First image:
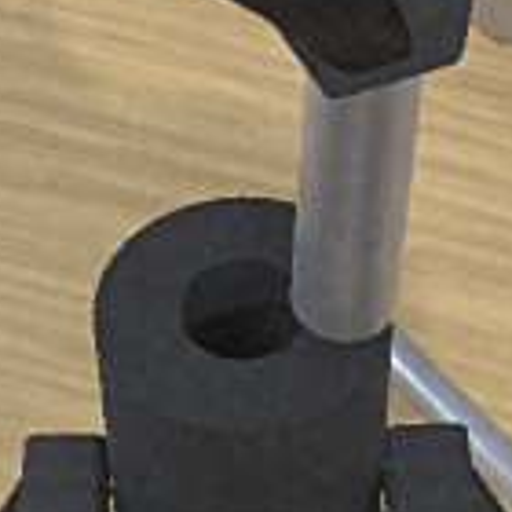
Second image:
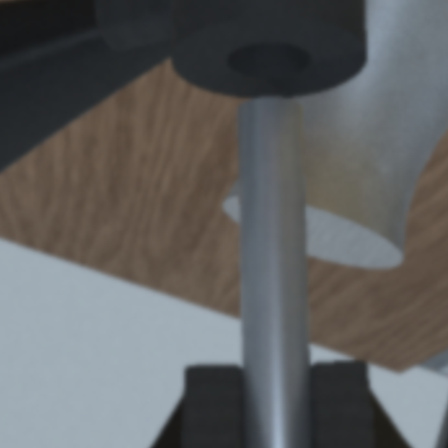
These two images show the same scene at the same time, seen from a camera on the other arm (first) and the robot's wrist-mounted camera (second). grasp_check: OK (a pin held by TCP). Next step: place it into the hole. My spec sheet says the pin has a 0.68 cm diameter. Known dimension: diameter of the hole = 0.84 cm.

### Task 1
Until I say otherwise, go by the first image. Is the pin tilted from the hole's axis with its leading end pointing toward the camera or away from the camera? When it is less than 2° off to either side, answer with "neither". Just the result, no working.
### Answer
neither

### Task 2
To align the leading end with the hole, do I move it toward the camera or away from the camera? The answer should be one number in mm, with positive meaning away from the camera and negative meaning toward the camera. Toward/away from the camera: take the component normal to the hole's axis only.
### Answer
1.1

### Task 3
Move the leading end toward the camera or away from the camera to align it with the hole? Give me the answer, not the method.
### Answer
away

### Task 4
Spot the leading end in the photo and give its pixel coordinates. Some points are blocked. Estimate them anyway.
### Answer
(344, 299)

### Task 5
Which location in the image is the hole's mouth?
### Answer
(243, 308)

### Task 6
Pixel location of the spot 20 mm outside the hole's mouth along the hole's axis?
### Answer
(237, 91)

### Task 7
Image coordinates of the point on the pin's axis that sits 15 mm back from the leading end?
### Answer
(358, 137)

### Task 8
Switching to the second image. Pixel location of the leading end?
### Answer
(269, 108)

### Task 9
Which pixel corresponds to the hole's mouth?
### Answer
(269, 60)

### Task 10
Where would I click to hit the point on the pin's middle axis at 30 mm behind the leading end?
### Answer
(277, 396)

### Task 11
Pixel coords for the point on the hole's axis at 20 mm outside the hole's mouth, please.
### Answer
(273, 253)

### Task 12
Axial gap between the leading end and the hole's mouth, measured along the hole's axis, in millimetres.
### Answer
2.4 mm

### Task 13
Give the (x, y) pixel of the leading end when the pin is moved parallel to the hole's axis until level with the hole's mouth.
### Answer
(269, 87)

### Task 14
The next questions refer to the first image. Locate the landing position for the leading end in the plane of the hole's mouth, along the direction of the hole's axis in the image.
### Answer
(343, 322)

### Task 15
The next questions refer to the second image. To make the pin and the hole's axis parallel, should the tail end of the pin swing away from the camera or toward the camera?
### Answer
toward
